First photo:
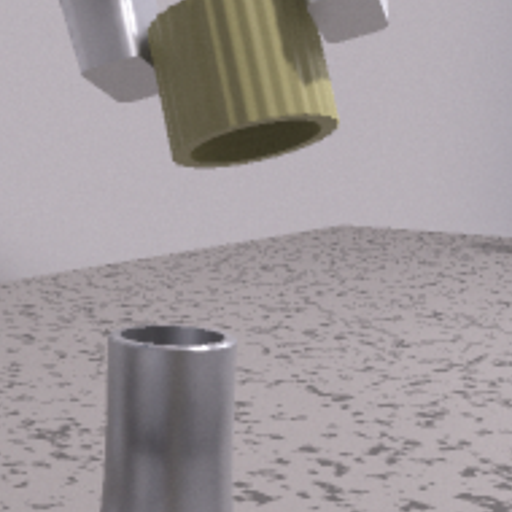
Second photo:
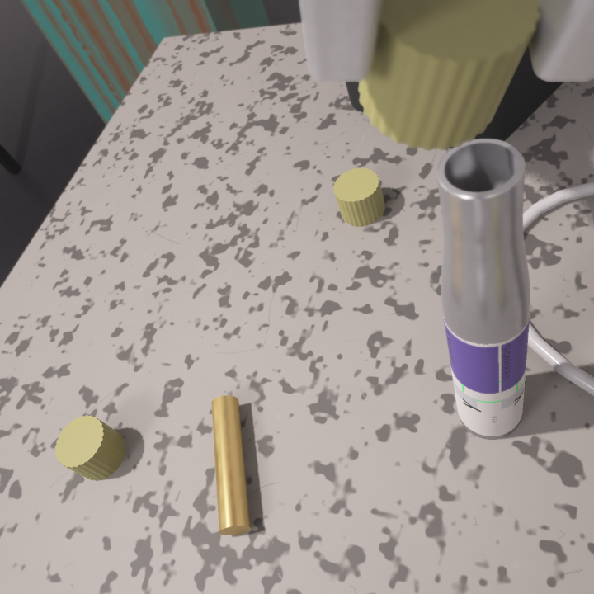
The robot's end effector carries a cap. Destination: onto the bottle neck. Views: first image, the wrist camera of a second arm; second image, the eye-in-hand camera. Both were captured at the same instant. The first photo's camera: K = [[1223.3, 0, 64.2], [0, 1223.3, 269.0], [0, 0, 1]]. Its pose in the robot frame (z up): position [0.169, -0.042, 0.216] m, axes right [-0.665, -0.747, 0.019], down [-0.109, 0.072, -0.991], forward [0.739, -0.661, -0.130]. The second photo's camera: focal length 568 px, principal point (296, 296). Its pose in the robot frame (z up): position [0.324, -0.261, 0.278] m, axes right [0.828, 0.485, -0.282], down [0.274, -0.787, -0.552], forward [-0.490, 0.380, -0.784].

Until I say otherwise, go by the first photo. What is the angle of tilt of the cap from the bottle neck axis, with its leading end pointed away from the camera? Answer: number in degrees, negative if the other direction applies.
-16

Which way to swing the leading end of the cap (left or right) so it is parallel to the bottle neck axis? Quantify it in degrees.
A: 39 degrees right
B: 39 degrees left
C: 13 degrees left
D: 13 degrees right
C

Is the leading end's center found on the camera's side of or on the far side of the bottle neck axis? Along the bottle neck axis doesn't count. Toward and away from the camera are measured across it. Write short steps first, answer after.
The first photo: leading end at (255, 142), bottle neck at (172, 335)
The second photo: leading end at (427, 93), bottle neck at (479, 166)
Let g be the gap along the axis, d the offset away from the first photo's camera, and s the offset to the right in the first photo
s ≈ 11.0 mm
In the first photo it looks 28.4 mm out along the axis: 0.98 g + 0.18 d - 0.01 s = 28.4
In the second photo it looks 13.7 mm out along the axis: 0.72 g - 0.66 d - 0.23 s = 13.7
Solving: g = 28.0 mm, d = 6.0 mm
So: far side

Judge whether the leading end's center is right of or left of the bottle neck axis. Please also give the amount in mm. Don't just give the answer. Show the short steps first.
Leading end at (255, 142), bottle neck at (172, 335)
Gap along the axis ≈ 27.9 mm
Pushed straight on, it lands at (247, 331)
Its miss has a component of 75.4 px right
Scale that way ≈ 6.87 px/mm
Offset = 75.4 / 6.87 = 11.0 mm
So: right, 11.0 mm
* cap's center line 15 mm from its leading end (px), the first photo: (234, 46)
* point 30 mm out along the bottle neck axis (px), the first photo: (178, 127)
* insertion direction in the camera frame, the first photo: [-0.02, 0.99, 0.13]
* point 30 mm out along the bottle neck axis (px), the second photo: (474, 44)
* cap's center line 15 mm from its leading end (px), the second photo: (447, 24)
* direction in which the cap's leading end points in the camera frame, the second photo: [0.00, 0.38, 0.93]
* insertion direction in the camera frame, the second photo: [0.28, 0.55, 0.78]
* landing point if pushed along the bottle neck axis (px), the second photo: (440, 200)
